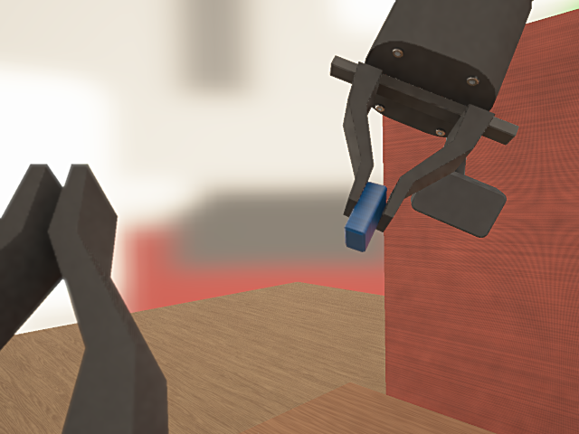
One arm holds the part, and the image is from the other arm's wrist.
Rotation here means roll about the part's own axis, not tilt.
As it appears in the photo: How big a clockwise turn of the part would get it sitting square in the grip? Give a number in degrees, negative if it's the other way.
14
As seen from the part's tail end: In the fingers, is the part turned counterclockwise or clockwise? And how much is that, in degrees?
Clockwise, 14°
